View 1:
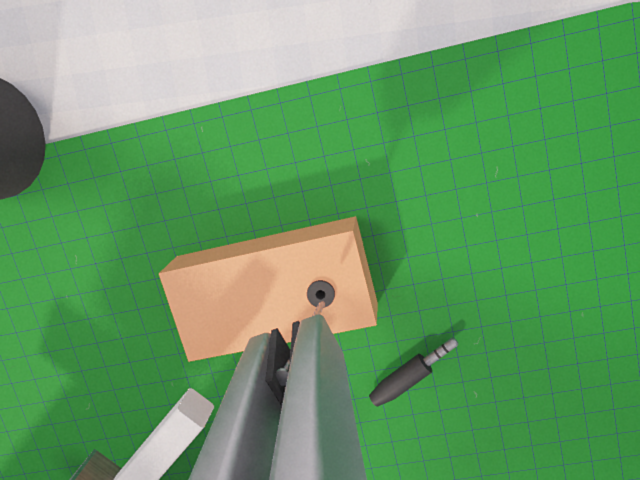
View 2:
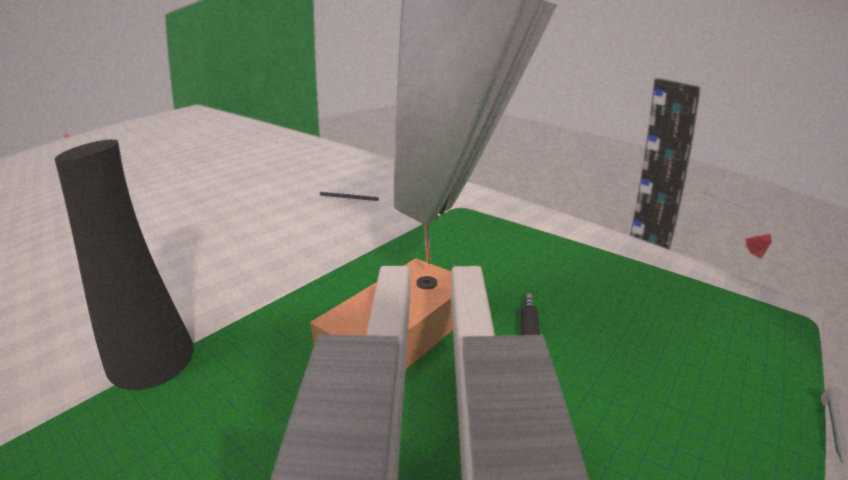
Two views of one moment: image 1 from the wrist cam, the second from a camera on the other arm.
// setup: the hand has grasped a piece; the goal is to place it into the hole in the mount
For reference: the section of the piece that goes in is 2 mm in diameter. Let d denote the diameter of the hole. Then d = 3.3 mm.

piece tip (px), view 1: (323,301)
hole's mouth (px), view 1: (320,294)
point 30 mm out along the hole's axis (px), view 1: (309,333)
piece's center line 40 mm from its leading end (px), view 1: (290,363)
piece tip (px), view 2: (429,265)
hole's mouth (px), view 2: (426,281)
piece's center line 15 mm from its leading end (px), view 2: (426,235)
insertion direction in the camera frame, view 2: [0.00, 0.90, 0.44]
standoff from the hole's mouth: 7.3 mm
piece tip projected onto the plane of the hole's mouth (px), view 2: (428,279)
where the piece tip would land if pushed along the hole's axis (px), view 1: (325,292)

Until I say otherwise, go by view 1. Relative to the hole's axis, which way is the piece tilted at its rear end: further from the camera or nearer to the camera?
further

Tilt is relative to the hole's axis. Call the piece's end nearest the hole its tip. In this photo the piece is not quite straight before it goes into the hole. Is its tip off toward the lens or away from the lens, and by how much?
Toward the lens, 4°

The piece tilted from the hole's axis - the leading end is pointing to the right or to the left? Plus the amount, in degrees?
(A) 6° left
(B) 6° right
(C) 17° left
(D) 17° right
B

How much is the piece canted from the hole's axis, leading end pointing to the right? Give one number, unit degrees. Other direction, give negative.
6

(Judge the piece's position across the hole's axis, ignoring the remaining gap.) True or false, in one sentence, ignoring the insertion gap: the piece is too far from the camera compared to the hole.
False, it is not too far from the camera.

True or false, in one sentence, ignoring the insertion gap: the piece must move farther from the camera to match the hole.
True, it must move farther from the camera.

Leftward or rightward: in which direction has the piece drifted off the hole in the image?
Rightward
